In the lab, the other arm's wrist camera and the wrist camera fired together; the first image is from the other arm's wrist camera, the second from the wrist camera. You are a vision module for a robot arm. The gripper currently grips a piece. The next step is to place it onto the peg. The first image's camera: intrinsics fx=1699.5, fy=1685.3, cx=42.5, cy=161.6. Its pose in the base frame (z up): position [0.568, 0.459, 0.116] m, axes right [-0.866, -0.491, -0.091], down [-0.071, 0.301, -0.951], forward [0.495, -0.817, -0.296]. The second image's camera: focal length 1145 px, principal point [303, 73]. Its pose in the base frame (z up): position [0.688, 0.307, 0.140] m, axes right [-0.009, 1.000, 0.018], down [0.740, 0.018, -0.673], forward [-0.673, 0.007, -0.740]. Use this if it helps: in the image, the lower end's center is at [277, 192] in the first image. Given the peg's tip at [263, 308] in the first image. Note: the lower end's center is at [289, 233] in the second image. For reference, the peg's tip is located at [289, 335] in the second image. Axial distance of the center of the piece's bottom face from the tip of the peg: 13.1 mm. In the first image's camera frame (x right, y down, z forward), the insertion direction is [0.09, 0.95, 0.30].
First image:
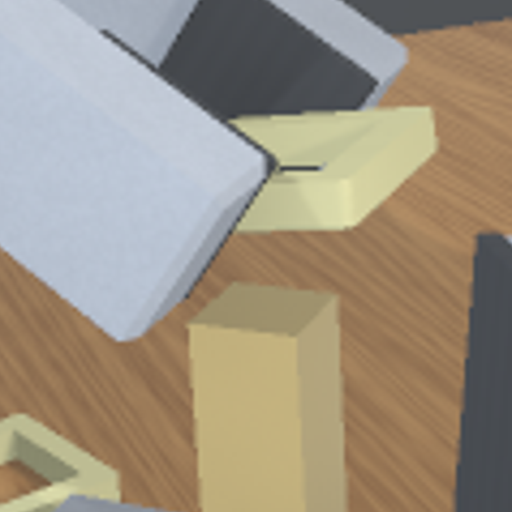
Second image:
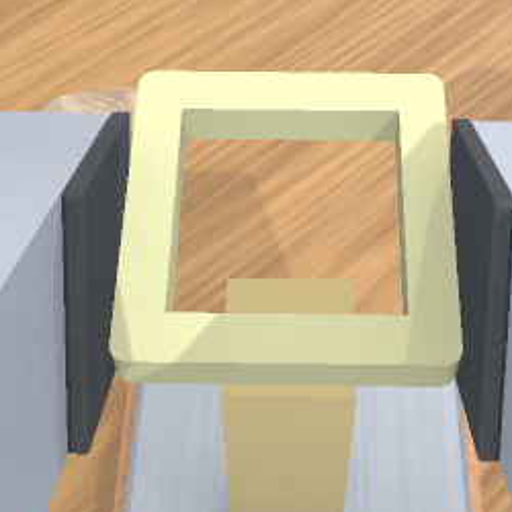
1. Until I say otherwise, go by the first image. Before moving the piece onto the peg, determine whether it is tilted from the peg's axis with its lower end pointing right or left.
right

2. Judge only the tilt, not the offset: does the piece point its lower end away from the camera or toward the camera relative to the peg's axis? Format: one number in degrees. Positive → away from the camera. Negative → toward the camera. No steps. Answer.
-3

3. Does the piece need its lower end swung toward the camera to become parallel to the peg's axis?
no

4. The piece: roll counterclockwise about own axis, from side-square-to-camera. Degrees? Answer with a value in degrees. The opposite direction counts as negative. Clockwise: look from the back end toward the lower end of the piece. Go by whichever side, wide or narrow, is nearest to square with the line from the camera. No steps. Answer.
-25

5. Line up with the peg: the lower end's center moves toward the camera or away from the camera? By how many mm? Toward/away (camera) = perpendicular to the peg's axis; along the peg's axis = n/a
away, 0.7 mm

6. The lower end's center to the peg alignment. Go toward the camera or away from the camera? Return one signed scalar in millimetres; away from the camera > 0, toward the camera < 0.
0.7
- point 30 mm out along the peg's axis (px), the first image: [247, 32]
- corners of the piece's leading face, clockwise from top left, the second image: [146, 101], [437, 104], [456, 388], [115, 384]
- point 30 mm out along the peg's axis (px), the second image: [293, 125]
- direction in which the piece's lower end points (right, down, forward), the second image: [0.00, 0.58, 0.82]
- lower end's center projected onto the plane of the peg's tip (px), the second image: [287, 314]
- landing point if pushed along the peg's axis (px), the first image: [283, 309]

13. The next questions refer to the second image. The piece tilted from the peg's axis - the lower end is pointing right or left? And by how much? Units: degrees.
right, 1 degree
